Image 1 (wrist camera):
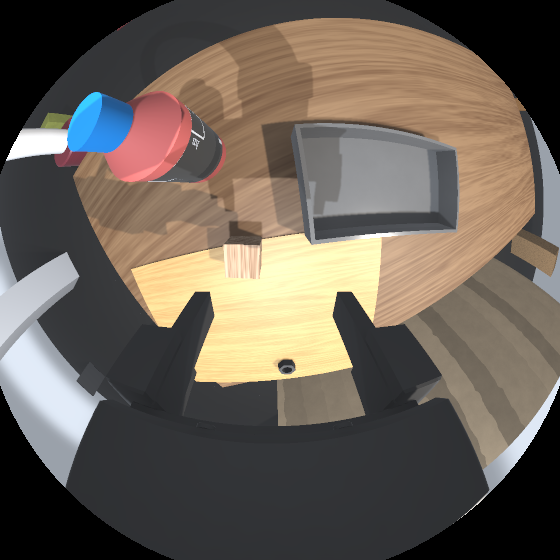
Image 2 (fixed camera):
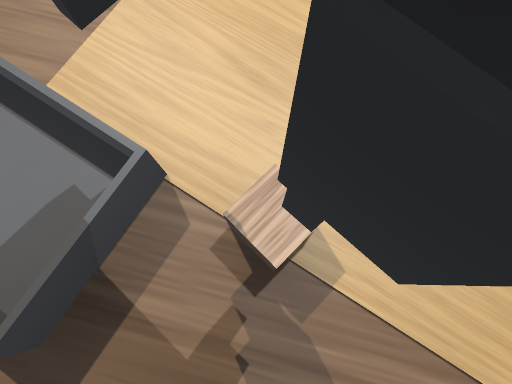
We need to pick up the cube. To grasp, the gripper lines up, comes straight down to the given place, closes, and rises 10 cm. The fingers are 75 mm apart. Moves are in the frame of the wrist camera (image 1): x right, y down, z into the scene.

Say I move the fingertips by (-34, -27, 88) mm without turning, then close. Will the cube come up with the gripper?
Yes.
